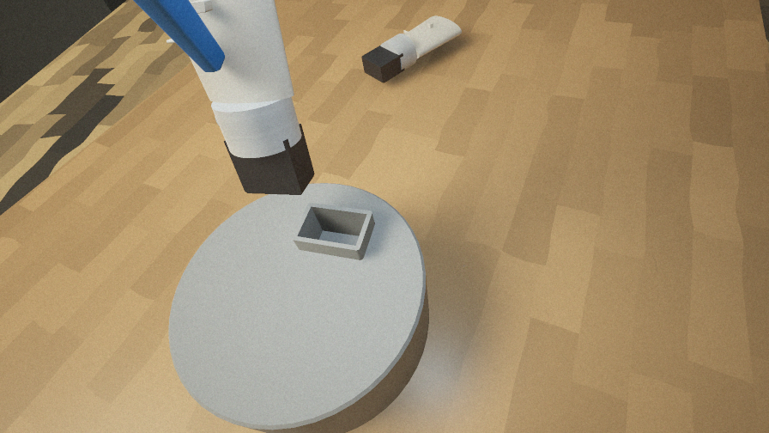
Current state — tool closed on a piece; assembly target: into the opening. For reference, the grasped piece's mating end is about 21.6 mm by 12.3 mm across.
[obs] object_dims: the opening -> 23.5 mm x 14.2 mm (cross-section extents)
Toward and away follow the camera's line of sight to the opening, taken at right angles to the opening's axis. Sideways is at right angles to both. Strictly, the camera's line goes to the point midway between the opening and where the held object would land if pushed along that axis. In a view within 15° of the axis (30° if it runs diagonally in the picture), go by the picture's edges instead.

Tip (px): [281, 184]
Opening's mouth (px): [332, 225]
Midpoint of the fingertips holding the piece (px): [231, 25]
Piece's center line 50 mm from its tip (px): [228, 30]
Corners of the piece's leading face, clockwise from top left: [263, 175], [313, 176], [301, 195], [247, 193]
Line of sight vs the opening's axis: 38.4°
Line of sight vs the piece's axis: 60.7°
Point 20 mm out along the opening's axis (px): [317, 190]
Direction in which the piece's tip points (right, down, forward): [0.11, 0.78, 0.61]
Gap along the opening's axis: 16.8 mm
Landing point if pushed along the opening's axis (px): [296, 212]
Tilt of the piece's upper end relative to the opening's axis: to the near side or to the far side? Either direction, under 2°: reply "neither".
Far side
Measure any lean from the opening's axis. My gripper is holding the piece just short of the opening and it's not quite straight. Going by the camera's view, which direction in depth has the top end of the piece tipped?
Away from the camera
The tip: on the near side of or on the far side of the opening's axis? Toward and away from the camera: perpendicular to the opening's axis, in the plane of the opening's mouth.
Far side
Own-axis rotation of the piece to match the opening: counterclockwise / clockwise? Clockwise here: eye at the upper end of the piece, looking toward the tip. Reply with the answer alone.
Clockwise
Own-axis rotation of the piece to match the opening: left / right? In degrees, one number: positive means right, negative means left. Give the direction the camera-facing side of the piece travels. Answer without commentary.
-4.6
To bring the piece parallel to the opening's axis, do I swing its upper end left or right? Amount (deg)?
Left, 8.0°
